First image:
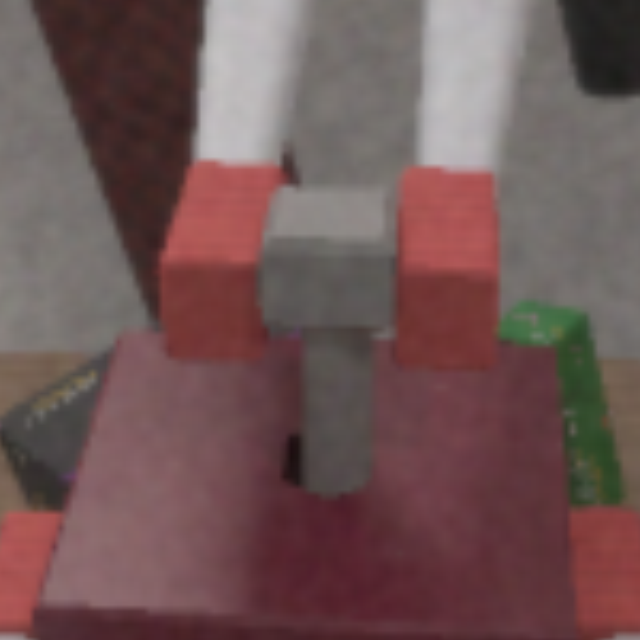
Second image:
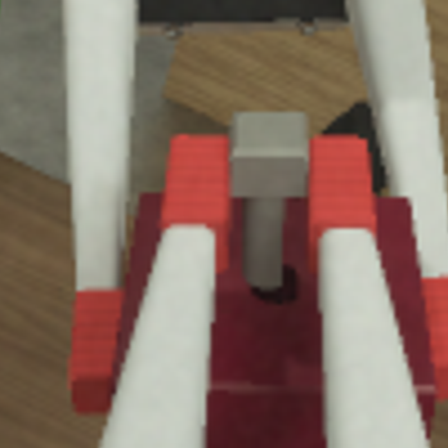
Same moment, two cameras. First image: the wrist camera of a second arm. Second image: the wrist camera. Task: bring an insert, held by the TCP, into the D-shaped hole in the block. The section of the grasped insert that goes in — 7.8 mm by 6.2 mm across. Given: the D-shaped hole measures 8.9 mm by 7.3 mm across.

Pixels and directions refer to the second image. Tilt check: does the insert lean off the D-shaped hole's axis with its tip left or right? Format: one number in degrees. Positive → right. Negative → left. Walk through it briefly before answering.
Tip at (267, 273)
20 mm back along its center line: (268, 170)
If it were straight, that would be at (268, 170)
The difference has a component of 0.0 px right
At about 6.85 px/mm, that's 0.0 / 6.85 = 0.0 mm
Its rear end leans asin(0.0 / 20) = 0° that way
Answer: 0
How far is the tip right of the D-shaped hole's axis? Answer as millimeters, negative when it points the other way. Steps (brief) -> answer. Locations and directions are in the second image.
Tip at (267, 273), D-shaped hole at (278, 283)
Gap along the axis ≈ 0.2 mm
Pushed straight in, it lands at (267, 273)
Its miss has a component of 10.8 px left
Scale that way ≈ 6.43 px/mm
Offset = 10.8 / 6.43 = 1.7 mm
Answer: -1.7
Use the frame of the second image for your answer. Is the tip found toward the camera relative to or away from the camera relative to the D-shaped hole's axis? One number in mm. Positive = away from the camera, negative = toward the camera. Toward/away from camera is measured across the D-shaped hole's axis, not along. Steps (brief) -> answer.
The second image: tip at (267, 273), D-shaped hole at (278, 283)
The first image: tip at (330, 471), D-shaped hole at (314, 458)
Let g be the gap along the axis, d the offset away from the second image's camera, and s the offset to the right in the second image
s ≈ -1.7 mm
In the second image it looks 1.6 mm out along the axis: 0.74 g + 0.67 d = 1.6
In the first image it looks -1.3 mm out along the axis: 0.8 g - 0.59 d + 0.05 s = -1.3
Solving: g = 0.1 mm, d = 2.2 mm
Answer: 2.2
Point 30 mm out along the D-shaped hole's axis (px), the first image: (312, 173)
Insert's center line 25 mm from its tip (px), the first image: (330, 236)
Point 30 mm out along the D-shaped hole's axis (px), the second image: (281, 123)
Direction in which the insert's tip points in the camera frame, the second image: [-0.01, 0.85, 0.53]
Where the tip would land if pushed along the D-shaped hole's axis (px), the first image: (330, 473)
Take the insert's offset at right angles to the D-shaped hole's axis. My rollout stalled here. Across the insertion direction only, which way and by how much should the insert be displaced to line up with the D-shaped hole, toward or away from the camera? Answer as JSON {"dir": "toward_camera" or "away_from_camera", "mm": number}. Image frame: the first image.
{"dir": "away_from_camera", "mm": 2.3}
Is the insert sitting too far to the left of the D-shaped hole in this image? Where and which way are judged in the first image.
No
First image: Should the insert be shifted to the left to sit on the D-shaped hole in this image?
Yes
